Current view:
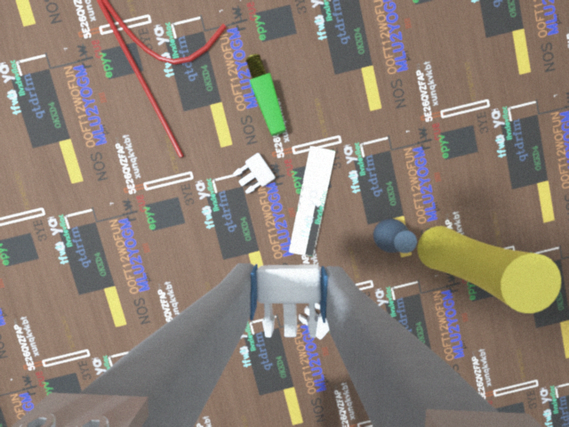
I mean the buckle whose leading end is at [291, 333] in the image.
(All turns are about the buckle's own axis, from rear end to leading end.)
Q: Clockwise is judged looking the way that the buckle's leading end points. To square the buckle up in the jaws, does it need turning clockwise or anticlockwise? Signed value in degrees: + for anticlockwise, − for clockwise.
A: 6
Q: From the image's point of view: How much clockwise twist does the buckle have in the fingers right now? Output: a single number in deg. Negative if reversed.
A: 6
